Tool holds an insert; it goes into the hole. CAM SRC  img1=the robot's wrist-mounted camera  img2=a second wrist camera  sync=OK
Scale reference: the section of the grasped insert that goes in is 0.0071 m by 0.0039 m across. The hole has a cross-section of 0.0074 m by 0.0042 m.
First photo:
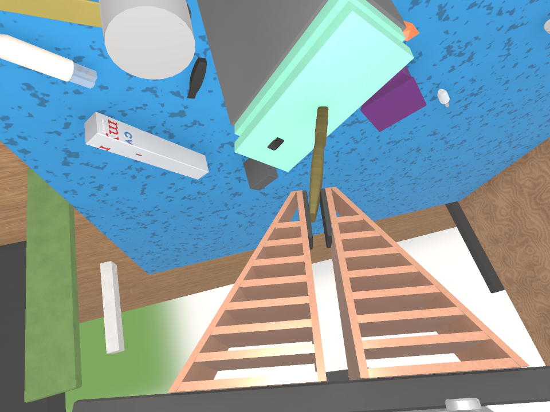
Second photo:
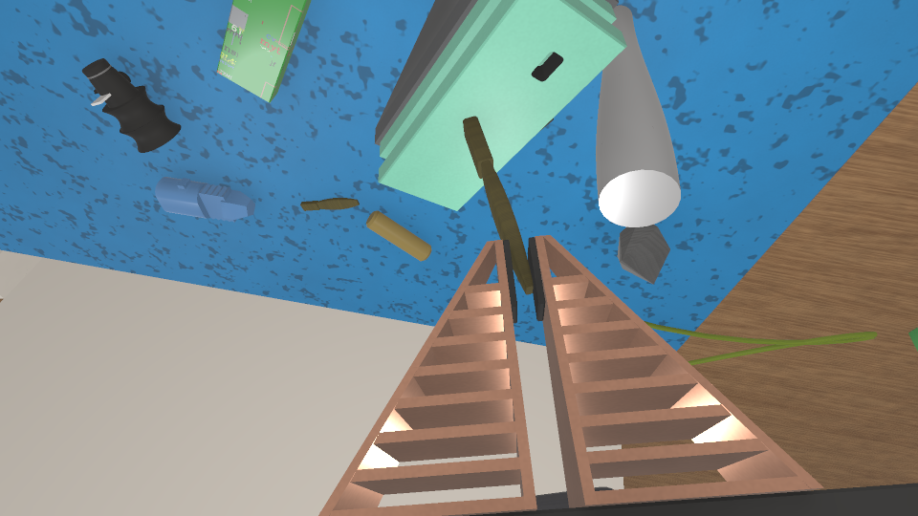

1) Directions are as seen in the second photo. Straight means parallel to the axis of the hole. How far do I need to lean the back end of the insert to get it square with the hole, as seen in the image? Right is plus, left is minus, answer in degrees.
-11°
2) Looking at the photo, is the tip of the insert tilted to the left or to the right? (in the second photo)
To the left.
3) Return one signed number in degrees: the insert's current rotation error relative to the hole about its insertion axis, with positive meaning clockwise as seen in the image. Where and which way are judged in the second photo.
-40
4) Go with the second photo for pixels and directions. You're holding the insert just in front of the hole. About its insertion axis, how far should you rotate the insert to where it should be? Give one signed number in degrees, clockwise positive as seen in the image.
+40°
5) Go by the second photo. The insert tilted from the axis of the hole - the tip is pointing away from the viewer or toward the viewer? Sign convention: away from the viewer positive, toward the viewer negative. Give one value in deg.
-7
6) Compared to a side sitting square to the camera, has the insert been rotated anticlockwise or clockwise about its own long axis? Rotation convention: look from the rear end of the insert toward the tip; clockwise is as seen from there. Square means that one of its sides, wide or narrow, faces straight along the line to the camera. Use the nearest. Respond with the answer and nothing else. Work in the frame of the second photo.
clockwise
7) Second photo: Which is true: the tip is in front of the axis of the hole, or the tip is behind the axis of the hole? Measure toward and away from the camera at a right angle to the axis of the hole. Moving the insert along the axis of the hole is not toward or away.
behind
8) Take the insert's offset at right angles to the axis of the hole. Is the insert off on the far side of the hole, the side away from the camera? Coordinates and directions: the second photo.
Yes
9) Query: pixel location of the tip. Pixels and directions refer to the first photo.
[322, 114]
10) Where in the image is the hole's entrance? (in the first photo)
[275, 144]
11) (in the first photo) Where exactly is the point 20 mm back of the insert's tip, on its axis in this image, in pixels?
[319, 152]
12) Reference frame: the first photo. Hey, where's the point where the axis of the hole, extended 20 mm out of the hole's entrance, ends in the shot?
[278, 184]
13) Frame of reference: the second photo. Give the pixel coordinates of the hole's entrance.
[547, 67]
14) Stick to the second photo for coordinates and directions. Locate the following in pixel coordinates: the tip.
[470, 126]
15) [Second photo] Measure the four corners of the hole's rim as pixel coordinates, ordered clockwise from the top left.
[551, 50], [565, 59], [543, 83], [529, 74]
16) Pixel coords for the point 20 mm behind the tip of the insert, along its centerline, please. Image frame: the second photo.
[493, 189]
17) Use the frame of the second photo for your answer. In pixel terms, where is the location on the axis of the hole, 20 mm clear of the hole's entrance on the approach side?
[561, 129]
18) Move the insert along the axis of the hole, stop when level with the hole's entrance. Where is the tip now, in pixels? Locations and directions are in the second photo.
[470, 124]
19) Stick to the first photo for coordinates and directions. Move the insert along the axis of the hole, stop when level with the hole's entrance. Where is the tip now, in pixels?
[322, 112]
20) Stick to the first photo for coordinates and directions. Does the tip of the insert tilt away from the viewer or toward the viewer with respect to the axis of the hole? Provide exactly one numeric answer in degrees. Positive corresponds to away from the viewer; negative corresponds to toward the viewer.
+7
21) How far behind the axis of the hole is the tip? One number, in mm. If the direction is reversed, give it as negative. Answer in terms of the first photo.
-13
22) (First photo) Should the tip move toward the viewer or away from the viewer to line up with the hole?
away
